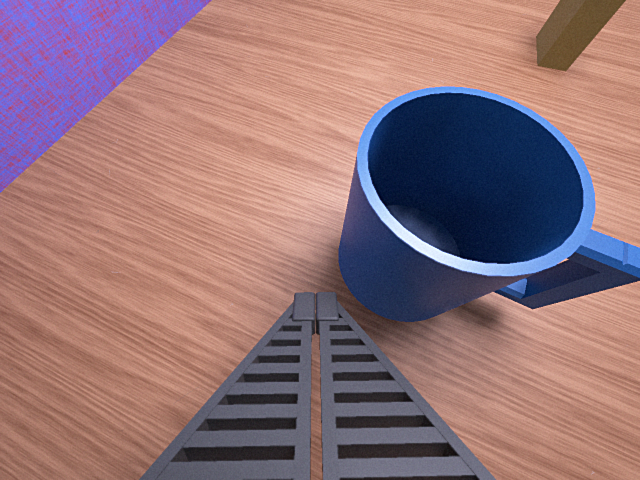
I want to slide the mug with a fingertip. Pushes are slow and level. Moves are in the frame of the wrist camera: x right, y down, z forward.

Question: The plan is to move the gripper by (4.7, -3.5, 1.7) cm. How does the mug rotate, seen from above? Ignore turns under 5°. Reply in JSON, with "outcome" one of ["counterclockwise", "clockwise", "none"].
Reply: {"outcome": "clockwise"}

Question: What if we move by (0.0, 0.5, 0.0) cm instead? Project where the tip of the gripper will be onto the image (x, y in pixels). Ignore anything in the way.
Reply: (315, 312)

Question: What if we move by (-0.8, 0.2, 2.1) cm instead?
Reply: (299, 295)

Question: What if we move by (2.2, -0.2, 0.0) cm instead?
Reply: (372, 295)

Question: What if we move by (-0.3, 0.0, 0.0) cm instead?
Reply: (306, 299)
